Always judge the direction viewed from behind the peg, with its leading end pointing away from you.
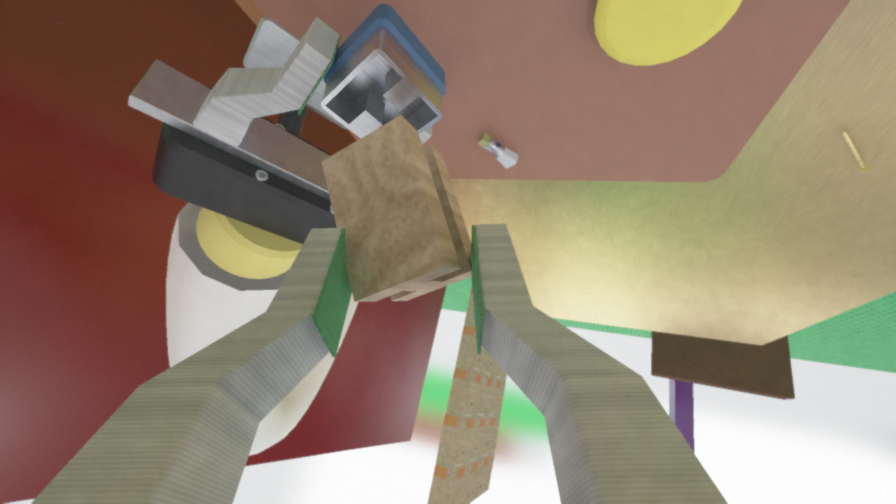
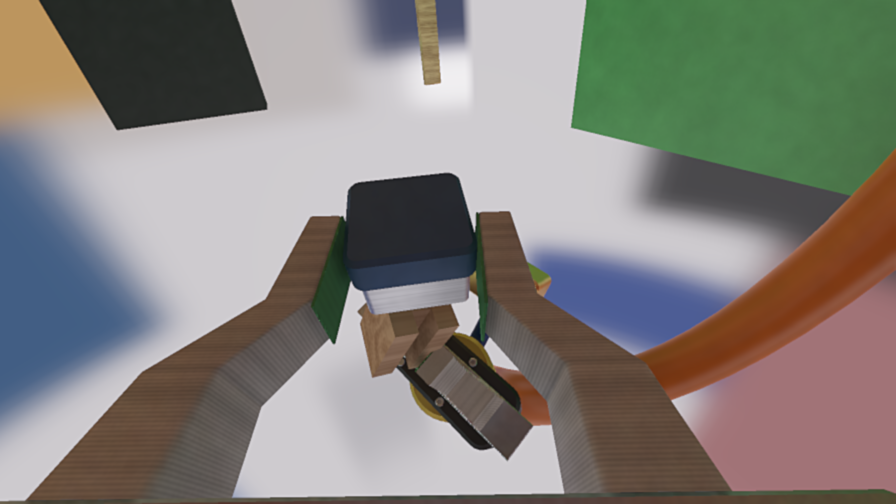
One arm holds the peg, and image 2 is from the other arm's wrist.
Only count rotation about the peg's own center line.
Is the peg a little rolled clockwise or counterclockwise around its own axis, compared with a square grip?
Counterclockwise
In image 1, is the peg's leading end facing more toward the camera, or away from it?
Away
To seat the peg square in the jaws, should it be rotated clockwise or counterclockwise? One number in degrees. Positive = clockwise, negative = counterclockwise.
22
